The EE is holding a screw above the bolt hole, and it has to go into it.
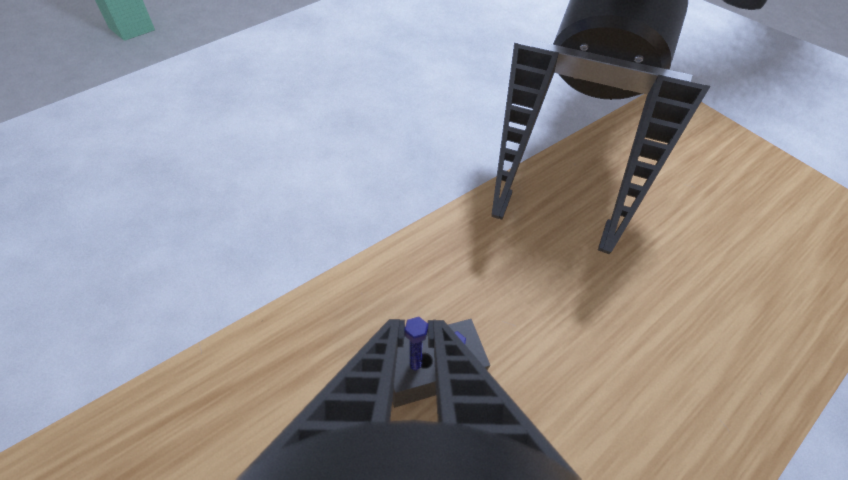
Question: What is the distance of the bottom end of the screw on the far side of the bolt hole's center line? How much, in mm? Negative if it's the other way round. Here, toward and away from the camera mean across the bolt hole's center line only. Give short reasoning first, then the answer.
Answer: Lower end at (415, 364), bolt hole at (424, 360)
Gap along the axis ≈ 0.4 mm
Pushed straight in, it lands at (415, 365)
Its miss has a component of 6.3 px nearer to the camera
Scale that way ≈ 1.96 px/mm
Offset = 6.3 / 1.96 = 3.2 mm
Answer: -3.2
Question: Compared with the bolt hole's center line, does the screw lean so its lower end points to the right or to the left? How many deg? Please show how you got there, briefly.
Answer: Lower end at (415, 364)
30 mm back along its center line: (416, 336)
If it were straight, that would be at (419, 339)
The difference has a component of 4.3 px to the left
At about 2.29 px/mm, that's 4.3 / 2.29 = 1.9 mm
Its top leans asin(1.9 / 30) = 4° that way, so its lower end points to the right
Answer: 4° right
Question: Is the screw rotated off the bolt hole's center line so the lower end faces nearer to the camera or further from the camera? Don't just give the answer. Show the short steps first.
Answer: If it were straight, the screw would be seen about 21° from end-on
It's seen about 24° from end-on
Its top leans 24 - 21 = 3° further from the camera, so its lower end points nearer to the camera
Answer: nearer
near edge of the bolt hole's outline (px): (423, 368)
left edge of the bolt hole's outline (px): (417, 359)
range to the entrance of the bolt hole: 22.7 cm
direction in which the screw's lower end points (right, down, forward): [-0.03, 0.64, 0.77]
